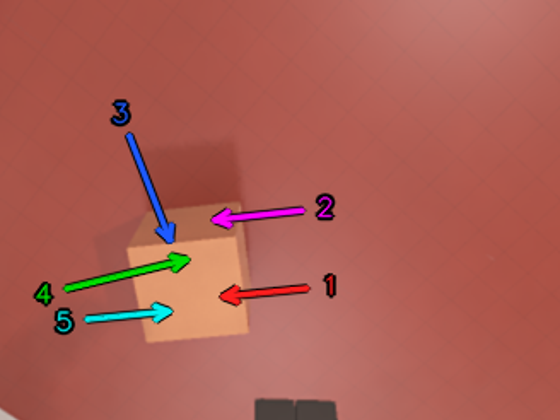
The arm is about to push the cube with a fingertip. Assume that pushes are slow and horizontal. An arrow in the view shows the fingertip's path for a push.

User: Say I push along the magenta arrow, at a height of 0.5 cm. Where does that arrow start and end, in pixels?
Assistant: From (302, 210) to (215, 219)

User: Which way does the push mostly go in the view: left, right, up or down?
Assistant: left

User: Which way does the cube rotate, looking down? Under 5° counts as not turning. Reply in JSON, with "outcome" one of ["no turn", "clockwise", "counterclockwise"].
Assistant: {"outcome": "counterclockwise"}
